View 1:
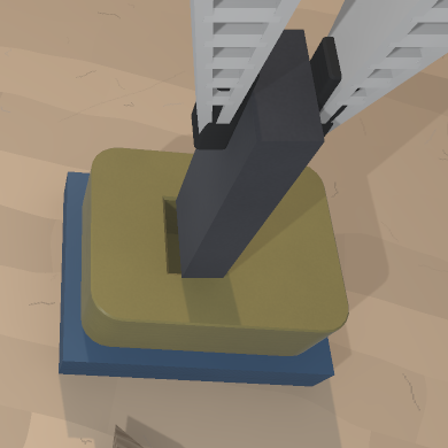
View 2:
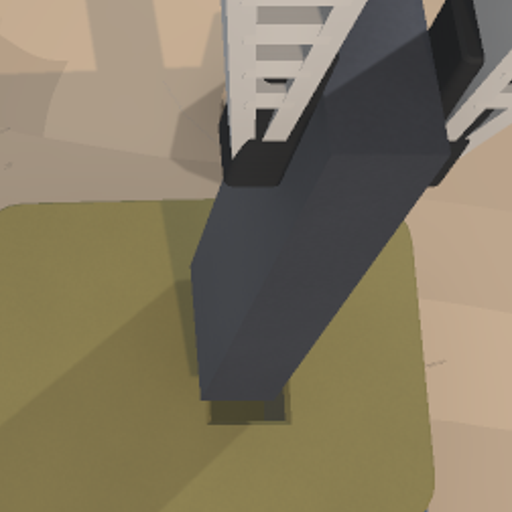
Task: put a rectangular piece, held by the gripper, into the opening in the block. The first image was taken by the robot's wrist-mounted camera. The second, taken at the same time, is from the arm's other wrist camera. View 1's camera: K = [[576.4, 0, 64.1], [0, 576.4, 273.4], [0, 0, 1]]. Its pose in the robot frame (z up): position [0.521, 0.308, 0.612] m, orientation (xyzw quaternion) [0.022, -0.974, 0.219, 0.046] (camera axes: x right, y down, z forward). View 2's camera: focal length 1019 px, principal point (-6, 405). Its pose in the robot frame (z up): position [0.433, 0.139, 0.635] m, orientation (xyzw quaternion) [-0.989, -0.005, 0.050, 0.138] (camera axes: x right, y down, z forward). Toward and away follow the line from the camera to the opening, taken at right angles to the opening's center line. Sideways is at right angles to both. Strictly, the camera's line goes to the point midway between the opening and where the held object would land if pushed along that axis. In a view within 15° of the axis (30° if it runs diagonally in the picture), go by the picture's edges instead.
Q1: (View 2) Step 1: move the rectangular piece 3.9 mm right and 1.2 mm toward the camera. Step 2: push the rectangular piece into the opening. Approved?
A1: No. Swing the rectangular piece's top 3 degrees left and 7 degrees toward the camera, pivoting on its tip. Then make that move, and guide it straight in.
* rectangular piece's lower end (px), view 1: (198, 238)
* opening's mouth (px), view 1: (187, 235)
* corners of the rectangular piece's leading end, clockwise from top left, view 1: (175, 200), (215, 200), (223, 278), (181, 278)
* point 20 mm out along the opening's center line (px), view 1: (205, 205)
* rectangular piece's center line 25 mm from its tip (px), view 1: (216, 205)
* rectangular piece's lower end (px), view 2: (230, 331)
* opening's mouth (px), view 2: (245, 348)
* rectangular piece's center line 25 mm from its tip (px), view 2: (261, 271)
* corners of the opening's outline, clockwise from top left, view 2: (206, 280), (278, 278), (286, 419), (211, 420)
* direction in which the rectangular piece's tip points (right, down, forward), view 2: [0.00, 0.35, 0.94]
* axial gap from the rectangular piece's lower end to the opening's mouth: 2.9 mm
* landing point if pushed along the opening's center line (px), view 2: (229, 336)
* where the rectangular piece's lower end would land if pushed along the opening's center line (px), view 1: (196, 242)
